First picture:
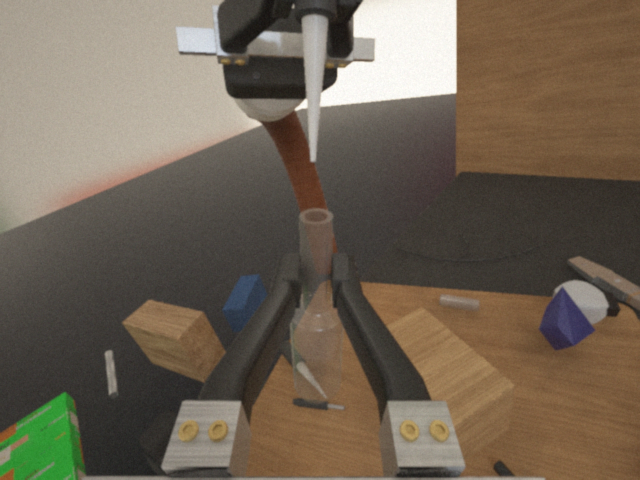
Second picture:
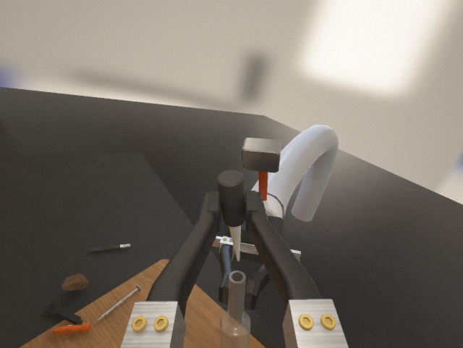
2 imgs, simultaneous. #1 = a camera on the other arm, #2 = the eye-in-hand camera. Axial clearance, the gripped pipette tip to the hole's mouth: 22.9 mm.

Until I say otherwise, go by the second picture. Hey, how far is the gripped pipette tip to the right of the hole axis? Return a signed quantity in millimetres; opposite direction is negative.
0.3
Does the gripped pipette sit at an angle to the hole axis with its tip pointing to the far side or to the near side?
Far side
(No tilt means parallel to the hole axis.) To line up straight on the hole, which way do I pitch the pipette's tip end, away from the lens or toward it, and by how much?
Toward the lens, 17°
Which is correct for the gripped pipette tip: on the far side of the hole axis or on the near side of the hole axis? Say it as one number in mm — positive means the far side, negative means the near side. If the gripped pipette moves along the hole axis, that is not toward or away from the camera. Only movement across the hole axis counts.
-4.9
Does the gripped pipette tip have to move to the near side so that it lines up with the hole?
No
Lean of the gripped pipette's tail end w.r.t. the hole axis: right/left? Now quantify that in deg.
Left, 5 degrees
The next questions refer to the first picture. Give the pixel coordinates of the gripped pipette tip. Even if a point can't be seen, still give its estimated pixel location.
[312, 161]
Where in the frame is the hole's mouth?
[316, 216]
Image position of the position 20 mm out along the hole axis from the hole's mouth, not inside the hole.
[315, 172]
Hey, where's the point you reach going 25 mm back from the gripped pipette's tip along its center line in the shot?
[313, 96]
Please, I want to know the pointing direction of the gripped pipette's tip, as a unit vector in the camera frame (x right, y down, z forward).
[-0.02, 0.97, 0.25]
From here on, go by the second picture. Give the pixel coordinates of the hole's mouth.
[237, 276]
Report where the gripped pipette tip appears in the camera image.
[238, 260]
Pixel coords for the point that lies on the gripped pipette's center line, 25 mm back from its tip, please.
[236, 241]
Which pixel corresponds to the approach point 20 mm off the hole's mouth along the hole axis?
[238, 258]
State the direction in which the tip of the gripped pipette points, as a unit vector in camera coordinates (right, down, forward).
[0.07, 0.79, 0.61]
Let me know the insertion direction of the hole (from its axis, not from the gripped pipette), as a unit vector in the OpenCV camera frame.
[-0.02, 0.93, 0.36]
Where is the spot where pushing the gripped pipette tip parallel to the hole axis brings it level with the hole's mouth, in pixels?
[237, 281]
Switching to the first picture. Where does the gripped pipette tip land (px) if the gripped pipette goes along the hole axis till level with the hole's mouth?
[313, 211]
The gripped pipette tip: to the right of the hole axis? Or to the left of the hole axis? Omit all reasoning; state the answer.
Left
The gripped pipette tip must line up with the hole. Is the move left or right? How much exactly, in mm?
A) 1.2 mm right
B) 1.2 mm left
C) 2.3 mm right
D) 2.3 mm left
A
